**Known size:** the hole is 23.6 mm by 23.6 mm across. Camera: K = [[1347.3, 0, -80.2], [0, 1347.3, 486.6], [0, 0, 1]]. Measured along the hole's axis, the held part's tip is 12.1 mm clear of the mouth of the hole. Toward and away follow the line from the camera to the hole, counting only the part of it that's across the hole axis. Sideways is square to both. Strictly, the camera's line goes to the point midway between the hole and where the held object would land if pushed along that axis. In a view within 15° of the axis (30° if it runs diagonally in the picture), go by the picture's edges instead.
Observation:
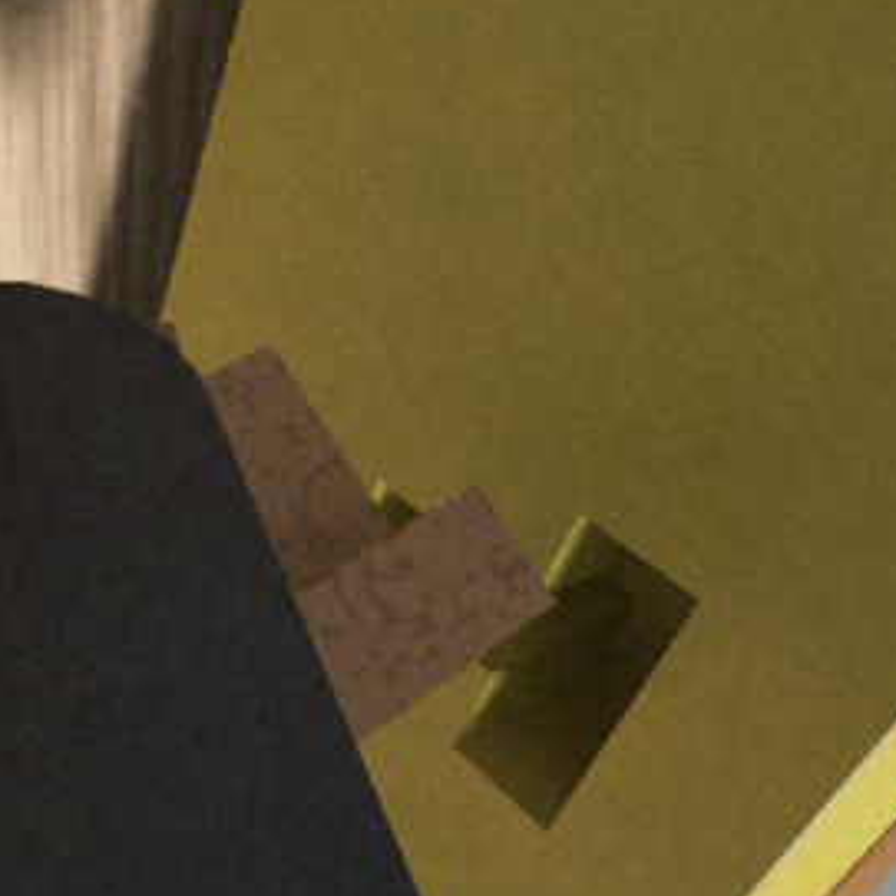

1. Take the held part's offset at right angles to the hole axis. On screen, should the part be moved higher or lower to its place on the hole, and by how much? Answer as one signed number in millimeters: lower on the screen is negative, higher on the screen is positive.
-10.7 mm
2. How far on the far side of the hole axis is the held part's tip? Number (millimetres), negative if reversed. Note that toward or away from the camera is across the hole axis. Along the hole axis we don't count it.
-4.2
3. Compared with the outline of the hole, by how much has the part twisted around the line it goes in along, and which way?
Clockwise, 30°.
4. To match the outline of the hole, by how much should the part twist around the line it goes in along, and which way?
Anticlockwise, 30°.
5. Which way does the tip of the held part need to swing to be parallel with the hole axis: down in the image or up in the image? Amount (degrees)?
7° down
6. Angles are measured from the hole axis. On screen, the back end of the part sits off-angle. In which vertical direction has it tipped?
Down
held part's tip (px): (336, 505)
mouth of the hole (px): (480, 613)
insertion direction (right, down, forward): [0.85, -0.26, 0.46]
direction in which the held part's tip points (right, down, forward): [0.81, -0.39, 0.45]
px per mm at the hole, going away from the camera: 10.7
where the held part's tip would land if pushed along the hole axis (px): (456, 460)
